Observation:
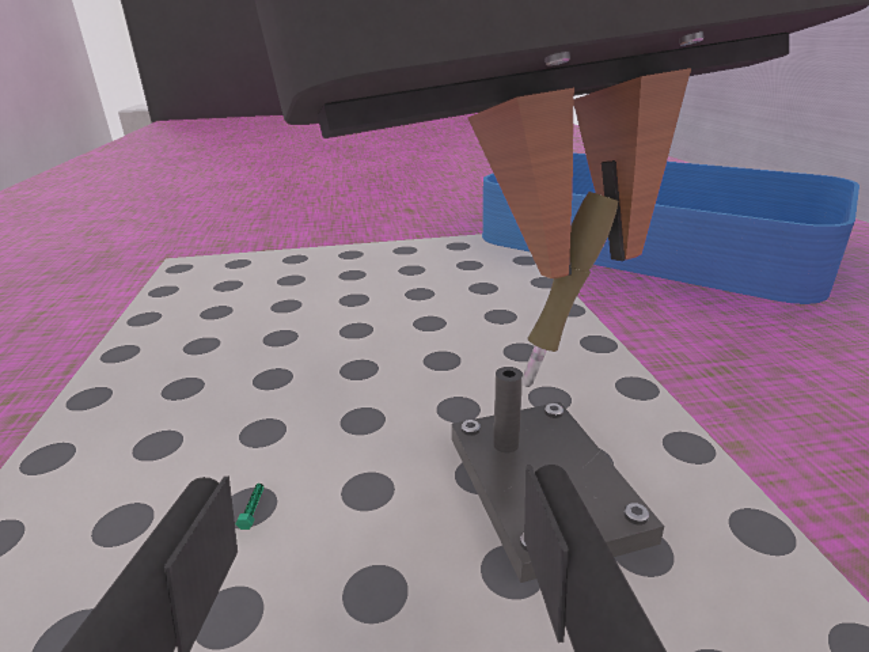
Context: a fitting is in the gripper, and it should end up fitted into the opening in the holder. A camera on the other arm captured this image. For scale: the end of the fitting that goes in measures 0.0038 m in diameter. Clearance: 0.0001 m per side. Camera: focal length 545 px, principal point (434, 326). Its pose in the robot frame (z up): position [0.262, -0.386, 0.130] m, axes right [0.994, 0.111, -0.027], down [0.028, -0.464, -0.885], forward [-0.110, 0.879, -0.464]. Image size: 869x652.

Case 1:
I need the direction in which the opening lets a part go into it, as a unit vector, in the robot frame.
[0.00, 0.00, -1.00]
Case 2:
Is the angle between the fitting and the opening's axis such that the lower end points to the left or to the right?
Left
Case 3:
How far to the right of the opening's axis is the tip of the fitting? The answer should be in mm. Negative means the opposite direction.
5.2
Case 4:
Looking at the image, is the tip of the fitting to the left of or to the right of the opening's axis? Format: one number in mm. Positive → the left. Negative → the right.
-5.2
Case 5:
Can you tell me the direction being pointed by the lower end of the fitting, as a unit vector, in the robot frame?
[-0.31, -0.17, -0.93]
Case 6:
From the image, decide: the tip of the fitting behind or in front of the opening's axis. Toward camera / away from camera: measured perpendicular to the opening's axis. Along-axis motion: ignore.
In front
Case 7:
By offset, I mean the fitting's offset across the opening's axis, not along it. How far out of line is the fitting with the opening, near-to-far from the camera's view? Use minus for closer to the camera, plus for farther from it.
-6.8 mm
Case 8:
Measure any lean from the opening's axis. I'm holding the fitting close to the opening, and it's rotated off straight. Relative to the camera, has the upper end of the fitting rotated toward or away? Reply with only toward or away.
away
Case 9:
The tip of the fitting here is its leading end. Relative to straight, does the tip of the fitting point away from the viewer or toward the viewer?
toward
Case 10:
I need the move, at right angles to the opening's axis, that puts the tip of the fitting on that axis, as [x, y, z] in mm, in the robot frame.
[-4.8, 7.0, 0.0]
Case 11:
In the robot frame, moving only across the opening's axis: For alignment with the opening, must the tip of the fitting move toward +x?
No
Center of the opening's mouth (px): (509, 373)
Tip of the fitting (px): (525, 385)
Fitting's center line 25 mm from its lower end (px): (556, 310)
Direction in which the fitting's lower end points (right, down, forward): [-0.30, 0.90, 0.31]
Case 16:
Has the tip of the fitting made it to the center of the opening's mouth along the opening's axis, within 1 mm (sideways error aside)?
Yes
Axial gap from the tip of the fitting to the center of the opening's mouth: 0.6 mm
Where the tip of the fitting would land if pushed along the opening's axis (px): (525, 386)
